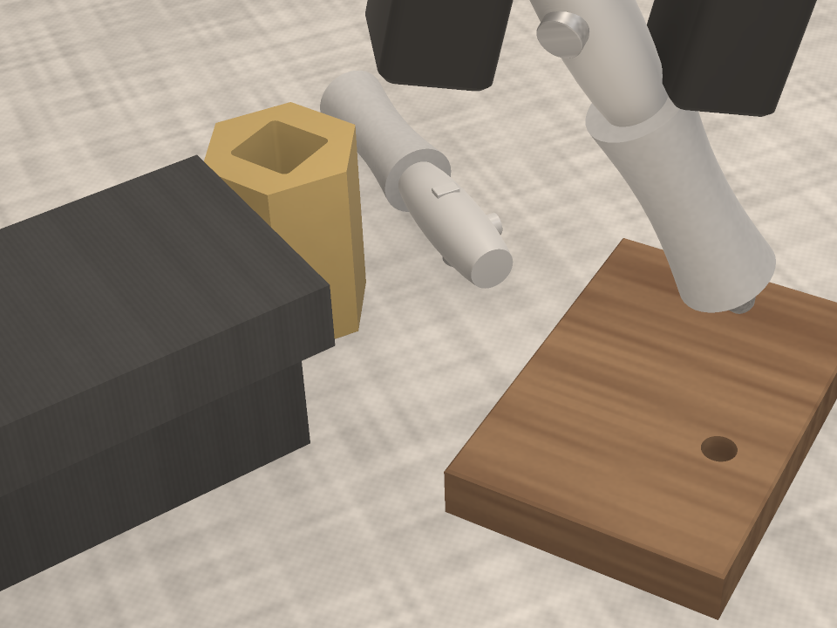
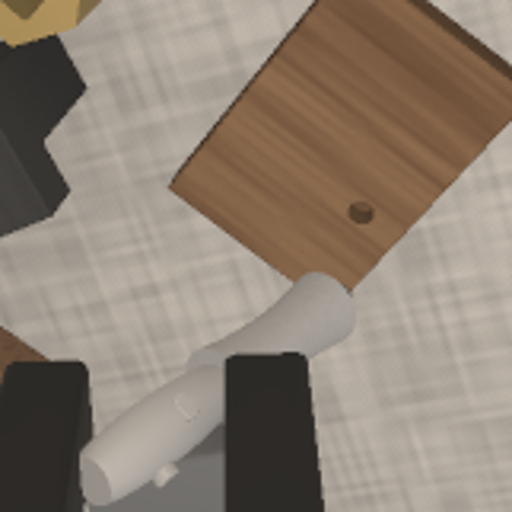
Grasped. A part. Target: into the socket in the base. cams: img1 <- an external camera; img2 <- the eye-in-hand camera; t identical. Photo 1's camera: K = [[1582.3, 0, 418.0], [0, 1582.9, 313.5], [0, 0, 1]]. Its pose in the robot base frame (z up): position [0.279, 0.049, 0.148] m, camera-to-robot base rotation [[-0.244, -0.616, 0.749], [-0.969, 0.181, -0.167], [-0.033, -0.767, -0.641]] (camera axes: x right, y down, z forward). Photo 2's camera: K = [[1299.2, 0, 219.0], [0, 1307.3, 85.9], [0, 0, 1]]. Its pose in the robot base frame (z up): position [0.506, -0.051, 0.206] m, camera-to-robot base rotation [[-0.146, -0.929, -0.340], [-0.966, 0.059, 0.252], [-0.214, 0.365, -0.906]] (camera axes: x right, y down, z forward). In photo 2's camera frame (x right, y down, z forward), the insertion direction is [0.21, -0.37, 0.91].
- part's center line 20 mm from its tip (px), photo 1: (677, 181)
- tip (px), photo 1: (742, 304)
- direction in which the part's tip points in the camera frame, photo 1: [0.47, 0.65, 0.60]
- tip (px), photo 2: (343, 293)
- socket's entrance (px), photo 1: (719, 448)
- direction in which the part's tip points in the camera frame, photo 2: [0.62, -0.29, 0.73]
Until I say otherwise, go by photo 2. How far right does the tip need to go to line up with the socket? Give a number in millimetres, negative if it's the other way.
0
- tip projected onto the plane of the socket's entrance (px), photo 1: (723, 456)
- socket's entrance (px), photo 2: (361, 212)
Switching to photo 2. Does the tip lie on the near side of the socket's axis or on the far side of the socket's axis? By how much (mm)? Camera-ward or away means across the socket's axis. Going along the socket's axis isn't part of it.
1 mm to the far side
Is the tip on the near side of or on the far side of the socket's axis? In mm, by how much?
1 mm to the far side
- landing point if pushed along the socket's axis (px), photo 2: (361, 220)
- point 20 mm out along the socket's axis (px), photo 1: (734, 325)
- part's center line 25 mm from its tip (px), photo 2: (245, 366)
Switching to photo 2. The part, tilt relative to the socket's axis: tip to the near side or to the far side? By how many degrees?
5° to the near side
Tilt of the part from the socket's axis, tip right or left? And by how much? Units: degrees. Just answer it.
26° right
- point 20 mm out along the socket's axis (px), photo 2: (346, 270)
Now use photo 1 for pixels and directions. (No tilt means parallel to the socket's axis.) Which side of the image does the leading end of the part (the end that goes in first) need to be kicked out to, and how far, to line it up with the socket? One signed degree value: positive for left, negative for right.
25°
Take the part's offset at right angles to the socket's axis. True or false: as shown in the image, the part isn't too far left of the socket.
True
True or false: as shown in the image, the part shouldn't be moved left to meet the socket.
False
